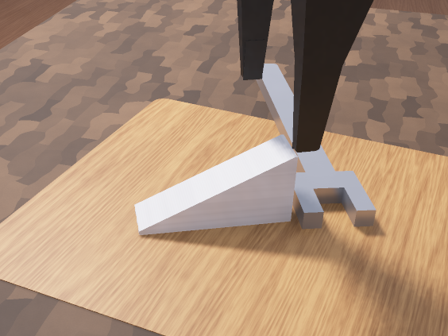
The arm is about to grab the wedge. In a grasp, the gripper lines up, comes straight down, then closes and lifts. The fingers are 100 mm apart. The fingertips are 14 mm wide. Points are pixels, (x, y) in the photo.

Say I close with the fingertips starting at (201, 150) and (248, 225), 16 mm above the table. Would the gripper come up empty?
No
